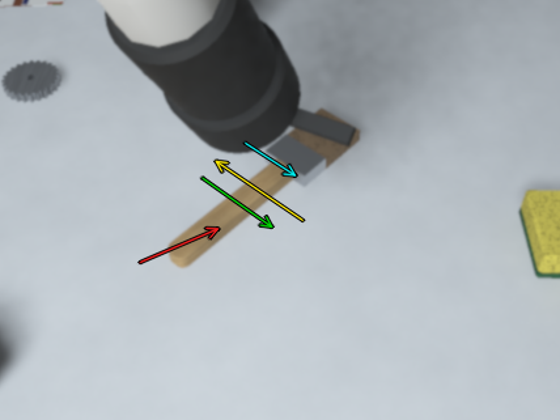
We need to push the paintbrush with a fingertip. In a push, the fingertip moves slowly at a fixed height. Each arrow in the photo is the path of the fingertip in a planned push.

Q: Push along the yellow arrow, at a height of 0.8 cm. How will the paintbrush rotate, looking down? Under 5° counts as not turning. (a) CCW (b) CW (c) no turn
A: b

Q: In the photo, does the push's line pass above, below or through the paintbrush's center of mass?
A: Below it

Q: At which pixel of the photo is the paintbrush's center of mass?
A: [280, 172]

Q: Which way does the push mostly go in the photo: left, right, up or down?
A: left

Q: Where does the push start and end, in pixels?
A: From [302, 220] to [216, 161]
